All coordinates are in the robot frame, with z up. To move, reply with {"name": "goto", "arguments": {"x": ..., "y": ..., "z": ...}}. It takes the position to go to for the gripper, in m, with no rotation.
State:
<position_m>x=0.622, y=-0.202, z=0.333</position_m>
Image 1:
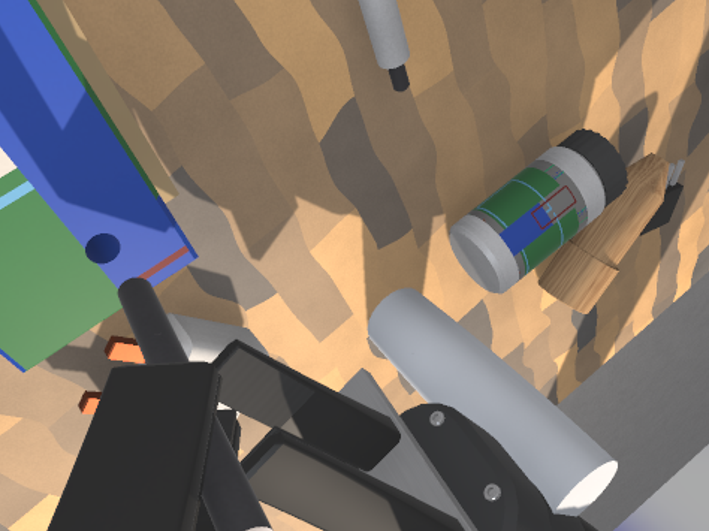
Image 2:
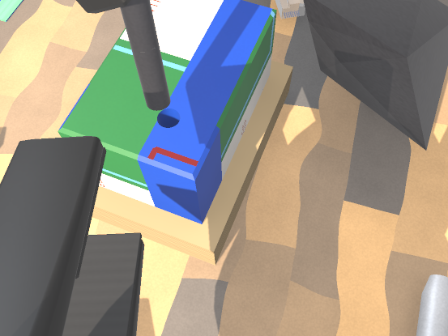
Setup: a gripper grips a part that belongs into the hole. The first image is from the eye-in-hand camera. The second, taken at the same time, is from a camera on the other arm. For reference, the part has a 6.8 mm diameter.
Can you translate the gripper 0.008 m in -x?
{"name": "goto", "arguments": {"x": 0.614, "y": -0.202, "z": 0.333}}
